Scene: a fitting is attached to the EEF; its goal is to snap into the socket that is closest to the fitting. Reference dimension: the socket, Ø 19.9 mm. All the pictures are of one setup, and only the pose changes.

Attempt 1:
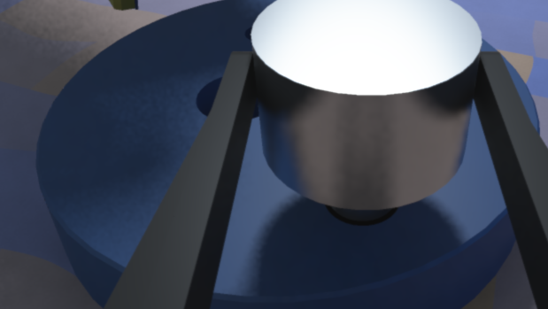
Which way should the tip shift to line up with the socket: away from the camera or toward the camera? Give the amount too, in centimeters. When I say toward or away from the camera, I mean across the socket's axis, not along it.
0.01 cm toward
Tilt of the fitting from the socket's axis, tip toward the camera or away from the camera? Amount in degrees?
0°
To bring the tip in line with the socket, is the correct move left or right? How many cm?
0.01 cm right
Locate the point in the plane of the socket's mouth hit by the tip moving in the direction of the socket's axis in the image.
[361, 195]
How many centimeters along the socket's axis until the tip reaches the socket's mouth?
0.02 cm

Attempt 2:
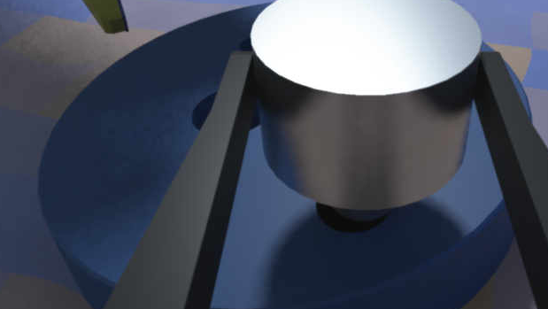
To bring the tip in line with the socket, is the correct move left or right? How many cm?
0.26 cm left
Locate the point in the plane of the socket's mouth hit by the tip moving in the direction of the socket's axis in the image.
[363, 202]
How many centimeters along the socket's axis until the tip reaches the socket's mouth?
0.26 cm
